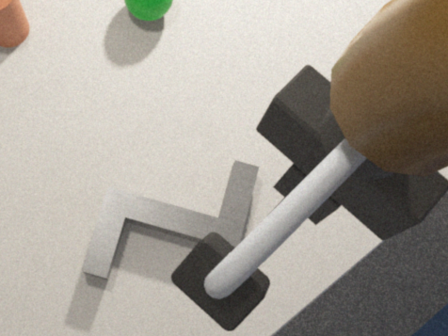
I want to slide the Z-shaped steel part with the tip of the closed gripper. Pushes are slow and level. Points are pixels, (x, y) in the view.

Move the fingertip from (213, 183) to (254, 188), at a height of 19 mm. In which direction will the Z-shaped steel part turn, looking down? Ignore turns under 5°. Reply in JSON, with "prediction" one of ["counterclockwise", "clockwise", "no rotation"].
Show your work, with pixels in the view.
In the view, it goes mostly right.
The center of mass is at (171, 220).
The push's line passes above the center of mass.
Pushing right, above the center of mass, turns it clockwise.
Answer: {"prediction": "clockwise"}
